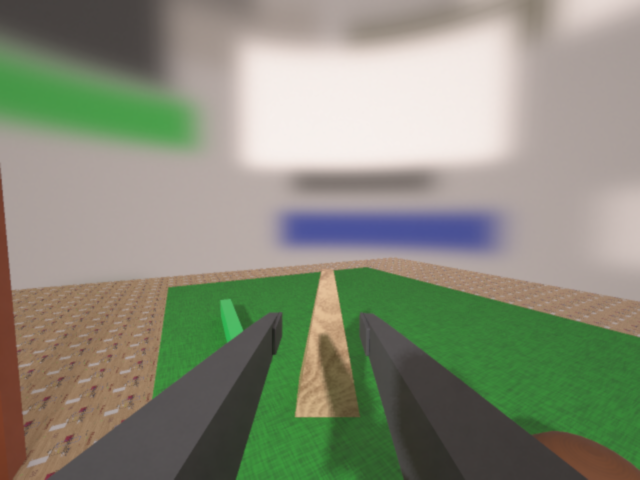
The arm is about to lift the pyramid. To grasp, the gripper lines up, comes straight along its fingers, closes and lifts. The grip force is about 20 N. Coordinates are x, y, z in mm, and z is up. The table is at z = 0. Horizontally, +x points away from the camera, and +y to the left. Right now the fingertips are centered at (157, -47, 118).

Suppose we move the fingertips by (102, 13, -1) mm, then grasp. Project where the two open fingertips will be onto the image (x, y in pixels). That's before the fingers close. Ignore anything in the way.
(283, 283) and (330, 284)

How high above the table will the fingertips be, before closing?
117 mm

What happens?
A finger hits the pyramid on the way in.
